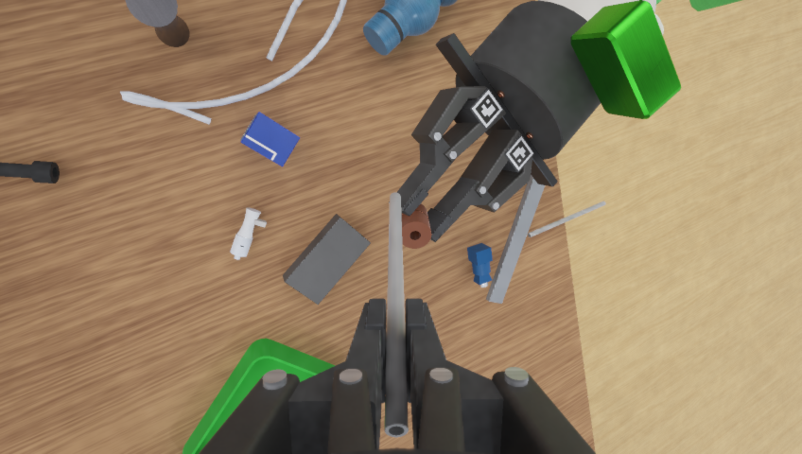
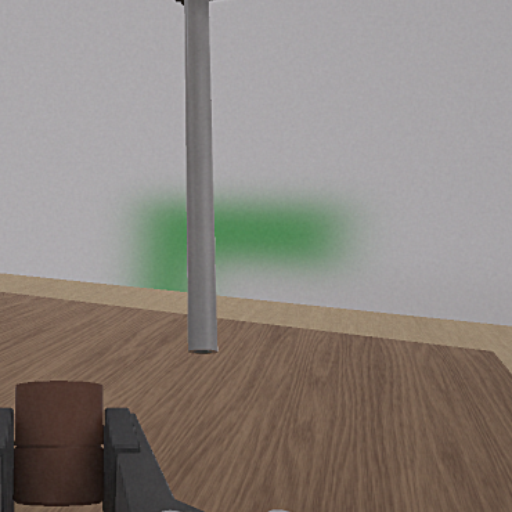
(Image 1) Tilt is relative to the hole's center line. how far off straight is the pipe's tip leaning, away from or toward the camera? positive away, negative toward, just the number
+2°

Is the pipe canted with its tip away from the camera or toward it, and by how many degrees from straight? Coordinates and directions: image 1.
Tip away from the camera, 2°

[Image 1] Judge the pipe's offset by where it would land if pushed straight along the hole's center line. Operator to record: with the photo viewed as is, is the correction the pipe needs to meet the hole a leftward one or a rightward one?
Rightward

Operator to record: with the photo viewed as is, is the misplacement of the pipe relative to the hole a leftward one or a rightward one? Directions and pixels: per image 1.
Leftward

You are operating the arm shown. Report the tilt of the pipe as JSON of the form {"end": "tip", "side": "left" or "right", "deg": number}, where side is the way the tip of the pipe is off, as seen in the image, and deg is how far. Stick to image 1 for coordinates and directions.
{"end": "tip", "side": "right", "deg": 2}

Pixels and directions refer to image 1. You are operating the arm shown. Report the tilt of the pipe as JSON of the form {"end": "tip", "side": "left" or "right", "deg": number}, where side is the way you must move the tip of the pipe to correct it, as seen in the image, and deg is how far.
{"end": "tip", "side": "left", "deg": 2}

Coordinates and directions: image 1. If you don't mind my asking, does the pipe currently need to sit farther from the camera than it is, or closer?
farther
